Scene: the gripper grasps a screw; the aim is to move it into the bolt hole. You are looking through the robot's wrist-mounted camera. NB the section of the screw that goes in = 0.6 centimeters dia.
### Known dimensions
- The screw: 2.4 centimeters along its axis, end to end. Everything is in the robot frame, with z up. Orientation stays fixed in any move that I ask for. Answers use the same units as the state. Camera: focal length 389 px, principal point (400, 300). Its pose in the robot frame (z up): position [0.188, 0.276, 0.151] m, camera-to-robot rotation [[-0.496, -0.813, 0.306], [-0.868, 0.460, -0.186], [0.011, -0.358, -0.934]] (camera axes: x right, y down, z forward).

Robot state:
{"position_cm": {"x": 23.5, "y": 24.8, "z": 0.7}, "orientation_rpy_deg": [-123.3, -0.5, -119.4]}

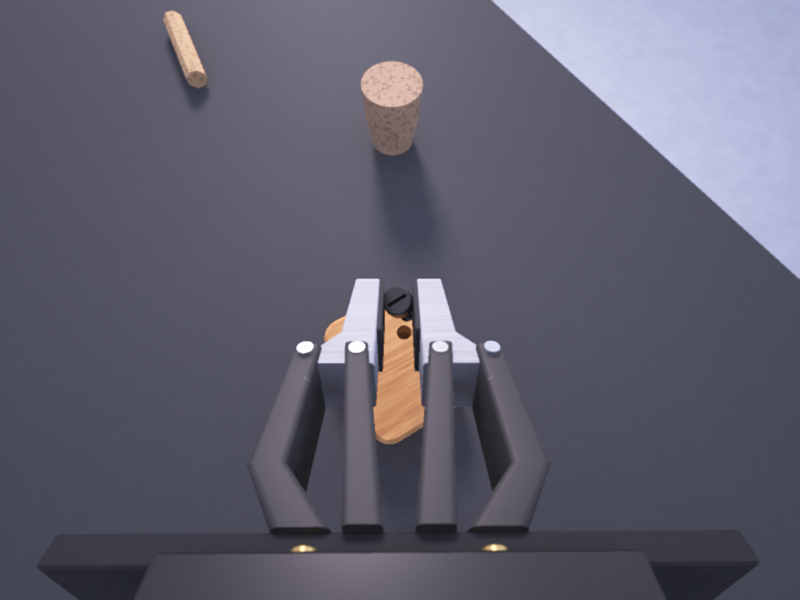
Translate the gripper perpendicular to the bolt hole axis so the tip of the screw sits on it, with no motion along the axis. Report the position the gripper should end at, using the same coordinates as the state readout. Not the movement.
{"x": 23.4, "y": 24.9, "z": 0.7}
